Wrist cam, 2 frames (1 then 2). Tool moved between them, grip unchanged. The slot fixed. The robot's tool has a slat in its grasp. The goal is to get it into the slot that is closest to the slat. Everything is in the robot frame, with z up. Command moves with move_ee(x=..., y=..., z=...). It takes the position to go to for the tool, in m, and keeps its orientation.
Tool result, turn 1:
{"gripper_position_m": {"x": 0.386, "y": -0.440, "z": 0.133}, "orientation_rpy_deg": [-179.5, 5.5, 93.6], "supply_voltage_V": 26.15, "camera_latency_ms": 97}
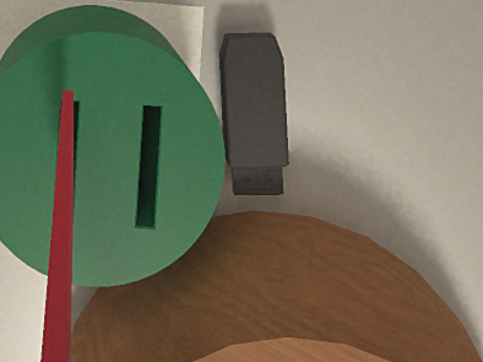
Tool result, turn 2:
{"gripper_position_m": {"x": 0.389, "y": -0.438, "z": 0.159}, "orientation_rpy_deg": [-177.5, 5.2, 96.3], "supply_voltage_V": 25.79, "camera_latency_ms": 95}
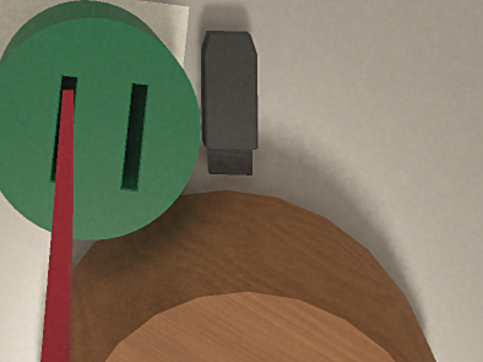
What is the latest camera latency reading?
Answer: 95 ms
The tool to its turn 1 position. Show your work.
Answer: Now at {"x": 0.389, "y": -0.438, "z": 0.159}
Move by {"x": -0.003, "y": -0.002, "z": -0.026}
x: 0.389 - 0.003 = 0.386
y: -0.438 - 0.002 = -0.440
z: 0.159 - 0.026 = 0.133
So: move_ee(x=0.386, y=-0.440, z=0.133)
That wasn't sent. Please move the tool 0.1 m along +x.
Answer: move_ee(x=0.489, y=-0.438, z=0.159)
